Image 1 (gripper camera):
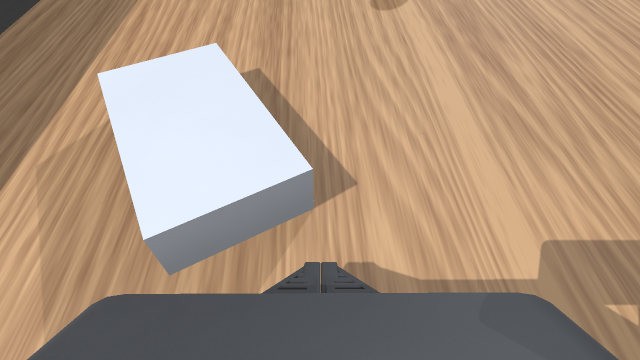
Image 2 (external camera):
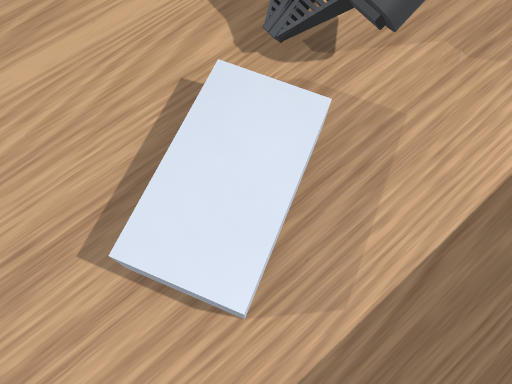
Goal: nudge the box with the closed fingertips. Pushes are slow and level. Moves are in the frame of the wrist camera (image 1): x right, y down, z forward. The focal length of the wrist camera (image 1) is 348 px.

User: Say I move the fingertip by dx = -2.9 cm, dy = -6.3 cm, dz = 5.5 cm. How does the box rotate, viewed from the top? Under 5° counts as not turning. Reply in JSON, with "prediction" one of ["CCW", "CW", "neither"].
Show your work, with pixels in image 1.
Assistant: The push goes from (320, 276) to (272, 147).
In image 1, it goes mostly up.
The center of mass is at (197, 136). Projected to the push's height, it's at (196, 132).
The push's line passes right of the center of mass.
Pushing up, right of the center of mass, turns it counterclockwise.
Answer: {"prediction": "CCW"}
